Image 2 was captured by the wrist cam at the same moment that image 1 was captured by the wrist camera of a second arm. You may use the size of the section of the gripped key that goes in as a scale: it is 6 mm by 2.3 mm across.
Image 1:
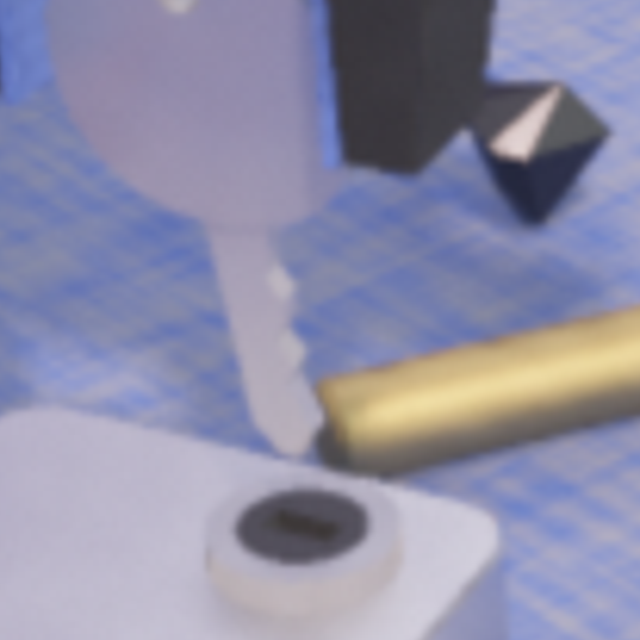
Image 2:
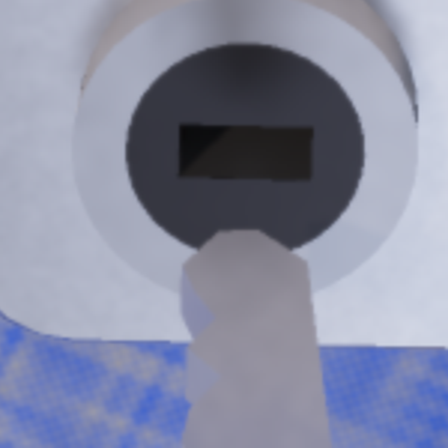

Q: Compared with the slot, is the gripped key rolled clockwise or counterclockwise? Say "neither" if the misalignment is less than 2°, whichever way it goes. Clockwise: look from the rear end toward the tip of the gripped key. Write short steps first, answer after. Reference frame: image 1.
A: Across its tip, its midline runs from x=288, y=446 to x=306, y=449
Matched to the slot, that would run from x=288, y=446 to x=306, y=449
So it's rolled about 0°
Final answer: neither
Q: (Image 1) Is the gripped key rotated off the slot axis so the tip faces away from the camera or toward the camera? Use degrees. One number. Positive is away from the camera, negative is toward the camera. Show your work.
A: If it were straight, the gripped key would be seen about 58° from end-on
It's seen about 55° from end-on
Its rear end leans 58 - 55 = 3° toward the camera, so its tip points away from the camera
Final answer: 3
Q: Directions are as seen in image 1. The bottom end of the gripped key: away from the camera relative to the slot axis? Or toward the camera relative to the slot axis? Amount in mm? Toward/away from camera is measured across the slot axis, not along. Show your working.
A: Image 1: tip at x=297, y=447, slot at x=302, y=526
Image 2: tip at x=238, y=254, slot at x=245, y=152
Let g be the gap along the axis, d the offset away from image 1's camera, and s the offset to the right in image 1
s ≈ 0.0 mm
In image 1 it looks 6.8 mm out along the axis: 0.83 g + 0.55 d = 6.8
In image 2 it looks 0.1 mm across the axis (right is positive): 0.55 d - 0.84 s = 0.1
Solving: g = 8.1 mm, d = 0.2 mm
Final answer: 0.2 mm away
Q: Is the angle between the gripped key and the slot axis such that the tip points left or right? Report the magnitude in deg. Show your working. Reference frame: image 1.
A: Tip at x=297, y=447
30 mm back along its center line: x=227, y=155
If it were straight, that would be at x=275, y=138
The difference has a component of 49.0 px left
At about 12.26 px/mm, that's 49.0 / 12.26 = 4.0 mm
Its rear end leans asin(4.0 / 30) = 8° that way, so its tip points right
Final answer: 8° right
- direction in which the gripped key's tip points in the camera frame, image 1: [0.19, 0.77, 0.61]
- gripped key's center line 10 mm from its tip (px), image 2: x=246, y=373
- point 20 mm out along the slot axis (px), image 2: x=220, y=428
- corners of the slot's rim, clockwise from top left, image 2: x=179, y=123, x=313, y=126, x=311, y=180, x=177, y=177
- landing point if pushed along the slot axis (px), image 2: x=246, y=155
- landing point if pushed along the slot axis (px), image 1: x=302, y=524
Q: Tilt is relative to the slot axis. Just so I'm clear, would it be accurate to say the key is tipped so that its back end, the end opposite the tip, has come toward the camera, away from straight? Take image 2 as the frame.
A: Yes
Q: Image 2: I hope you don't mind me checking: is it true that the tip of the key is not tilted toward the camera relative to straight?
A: Yes
